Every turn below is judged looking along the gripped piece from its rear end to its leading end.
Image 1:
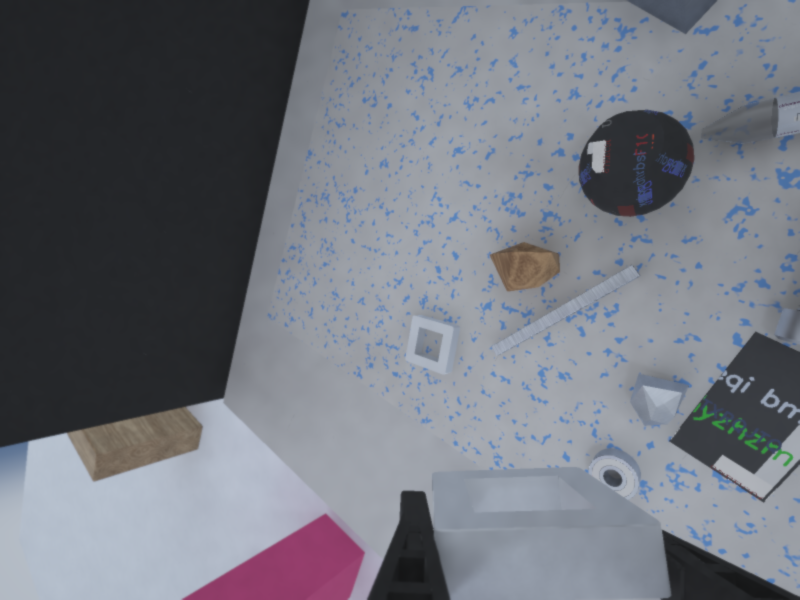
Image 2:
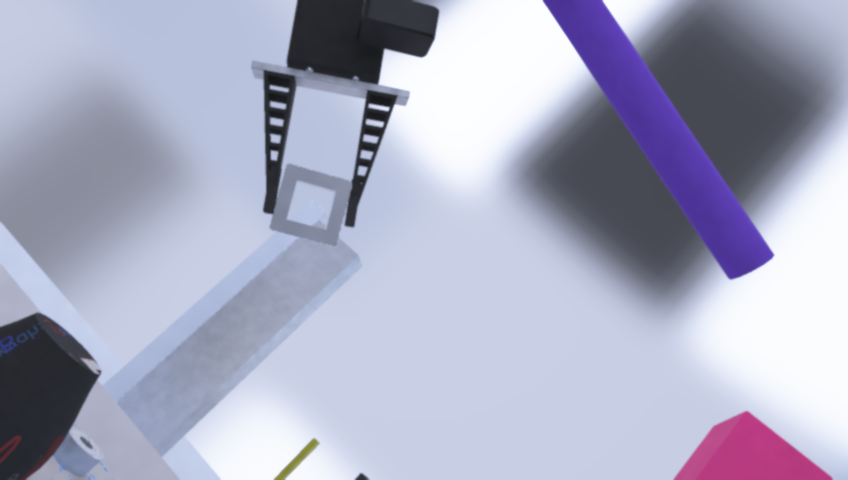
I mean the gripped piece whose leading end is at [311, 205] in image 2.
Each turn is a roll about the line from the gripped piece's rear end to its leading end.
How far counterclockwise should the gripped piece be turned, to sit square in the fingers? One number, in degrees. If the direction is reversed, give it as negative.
-6
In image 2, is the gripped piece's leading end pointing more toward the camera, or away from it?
Toward
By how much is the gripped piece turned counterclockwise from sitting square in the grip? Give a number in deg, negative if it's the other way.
6
